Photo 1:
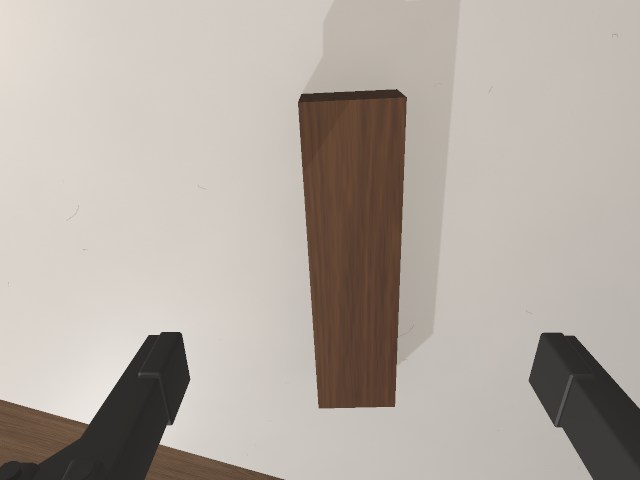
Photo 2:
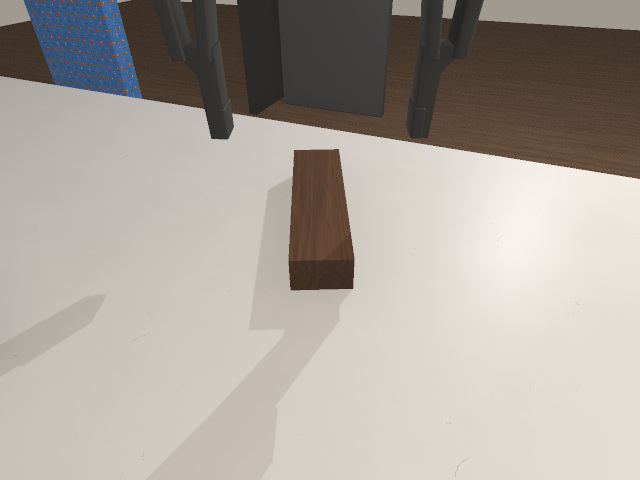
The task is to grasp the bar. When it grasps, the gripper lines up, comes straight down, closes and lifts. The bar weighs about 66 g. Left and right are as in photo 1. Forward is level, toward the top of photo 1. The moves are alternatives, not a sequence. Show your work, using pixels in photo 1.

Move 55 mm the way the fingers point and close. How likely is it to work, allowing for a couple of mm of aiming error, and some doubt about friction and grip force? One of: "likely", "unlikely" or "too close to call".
Open fingertips: (223, 270) and (478, 269)
Their height above the table: 10 mm
Way in: clear.
The fingers overlap it by 12 mm from their tips.
Width at the pads: 36 mm
Once gripped, the pads press on it head-on.
Weight: about 66 g
Center of mass: (353, 267), 2 mm horizontally from the middle of where it's gripped
The pads can hold that.
Answer: likely

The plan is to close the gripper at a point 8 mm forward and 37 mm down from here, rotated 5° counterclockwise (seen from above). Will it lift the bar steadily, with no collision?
Open fingertips: (214, 285) and (497, 262)
Their height above the table: 27 mm
Way in: clear.
Between the pads: nothing. They close 5 mm short of it.
Answer: No.
